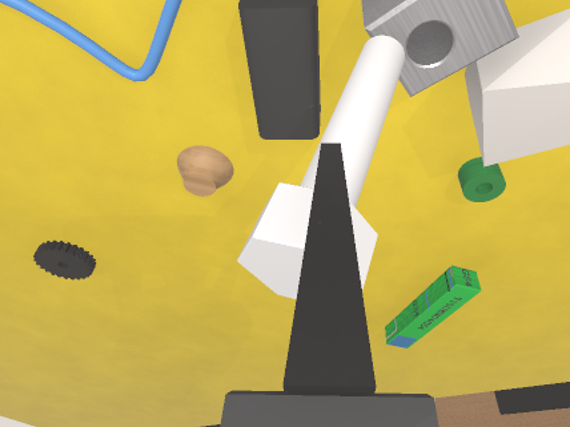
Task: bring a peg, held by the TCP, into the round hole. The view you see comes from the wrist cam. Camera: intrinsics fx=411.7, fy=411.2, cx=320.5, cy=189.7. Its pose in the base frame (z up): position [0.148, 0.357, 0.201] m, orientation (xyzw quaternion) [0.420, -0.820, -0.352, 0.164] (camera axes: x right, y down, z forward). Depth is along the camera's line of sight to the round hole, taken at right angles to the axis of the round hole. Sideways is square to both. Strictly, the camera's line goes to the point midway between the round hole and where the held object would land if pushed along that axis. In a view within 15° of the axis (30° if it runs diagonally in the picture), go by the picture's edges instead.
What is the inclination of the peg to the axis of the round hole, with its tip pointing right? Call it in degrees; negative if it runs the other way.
17
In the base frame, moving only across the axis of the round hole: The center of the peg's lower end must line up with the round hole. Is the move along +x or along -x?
-x
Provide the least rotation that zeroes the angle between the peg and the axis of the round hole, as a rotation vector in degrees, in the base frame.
[16, -5, 0]
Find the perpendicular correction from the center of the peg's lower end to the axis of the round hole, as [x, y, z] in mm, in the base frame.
[-9.1, -15.9, 0.0]
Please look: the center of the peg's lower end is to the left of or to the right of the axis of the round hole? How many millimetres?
Left, 17.8 mm
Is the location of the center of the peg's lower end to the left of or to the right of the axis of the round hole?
Left
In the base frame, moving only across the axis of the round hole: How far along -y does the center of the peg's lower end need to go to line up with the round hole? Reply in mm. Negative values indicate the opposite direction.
15.9
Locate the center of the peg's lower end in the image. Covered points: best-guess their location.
(383, 54)
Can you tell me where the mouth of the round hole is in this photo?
(430, 45)
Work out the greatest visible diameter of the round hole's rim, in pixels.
50 px
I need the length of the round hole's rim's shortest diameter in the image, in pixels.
41 px
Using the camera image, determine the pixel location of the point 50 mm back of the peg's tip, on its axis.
(350, 138)
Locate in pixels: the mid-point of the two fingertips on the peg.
(330, 192)
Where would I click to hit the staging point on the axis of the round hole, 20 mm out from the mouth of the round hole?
(438, 71)
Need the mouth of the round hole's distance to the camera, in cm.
17.8 cm
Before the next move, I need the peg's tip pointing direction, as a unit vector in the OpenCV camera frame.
[0.31, -0.74, 0.60]
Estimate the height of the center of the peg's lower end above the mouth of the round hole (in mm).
3.6 mm
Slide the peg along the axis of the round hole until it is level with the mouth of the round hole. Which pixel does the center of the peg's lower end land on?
(383, 49)
